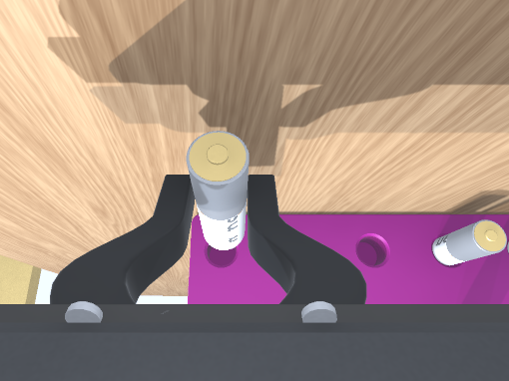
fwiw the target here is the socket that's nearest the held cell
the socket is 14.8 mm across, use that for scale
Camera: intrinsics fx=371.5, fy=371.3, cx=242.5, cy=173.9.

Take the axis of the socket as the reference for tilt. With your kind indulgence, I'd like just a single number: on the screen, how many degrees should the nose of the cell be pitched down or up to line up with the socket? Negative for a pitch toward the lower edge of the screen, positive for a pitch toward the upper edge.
+6.4°
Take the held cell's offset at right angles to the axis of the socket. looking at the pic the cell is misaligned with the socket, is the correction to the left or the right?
to the left
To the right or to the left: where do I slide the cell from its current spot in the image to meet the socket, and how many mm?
To the left, 4.3 mm
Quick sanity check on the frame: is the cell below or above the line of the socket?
Below
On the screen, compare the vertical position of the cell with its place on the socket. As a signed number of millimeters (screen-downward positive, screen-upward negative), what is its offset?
+4.0 mm
